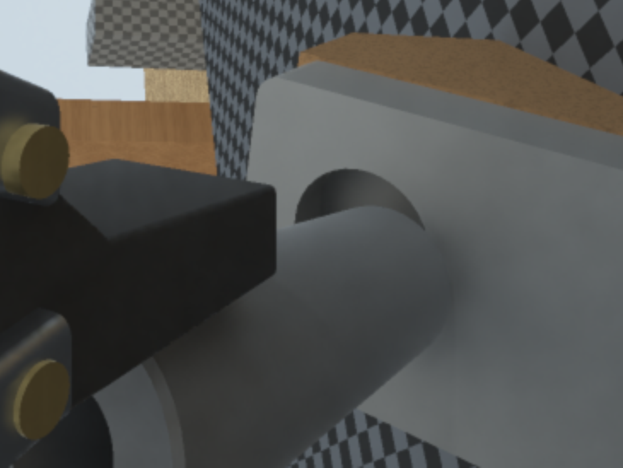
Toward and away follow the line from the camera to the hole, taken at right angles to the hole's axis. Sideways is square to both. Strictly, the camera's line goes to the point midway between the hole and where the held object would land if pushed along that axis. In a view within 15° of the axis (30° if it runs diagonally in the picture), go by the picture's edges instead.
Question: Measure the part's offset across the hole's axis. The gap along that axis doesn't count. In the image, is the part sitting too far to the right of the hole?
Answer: Yes

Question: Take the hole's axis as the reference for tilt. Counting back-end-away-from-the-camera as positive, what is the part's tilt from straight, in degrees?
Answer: -10 degrees

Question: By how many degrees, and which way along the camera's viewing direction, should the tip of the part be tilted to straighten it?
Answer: 10° toward the camera

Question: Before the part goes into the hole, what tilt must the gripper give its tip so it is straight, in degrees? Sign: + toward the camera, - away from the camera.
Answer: +10°

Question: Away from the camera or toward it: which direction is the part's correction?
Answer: Toward the camera.

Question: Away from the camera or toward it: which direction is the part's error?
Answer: Away from the camera.
